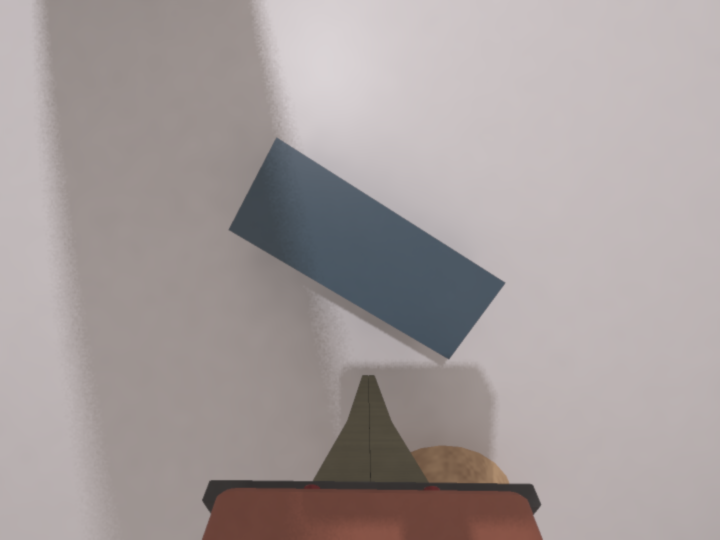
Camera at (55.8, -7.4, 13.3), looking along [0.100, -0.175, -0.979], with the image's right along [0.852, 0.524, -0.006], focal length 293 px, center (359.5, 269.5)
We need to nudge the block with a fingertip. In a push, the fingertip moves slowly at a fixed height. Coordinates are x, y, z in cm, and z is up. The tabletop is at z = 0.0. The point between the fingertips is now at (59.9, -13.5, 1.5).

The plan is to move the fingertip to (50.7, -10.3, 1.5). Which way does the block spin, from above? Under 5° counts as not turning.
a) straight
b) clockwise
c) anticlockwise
a
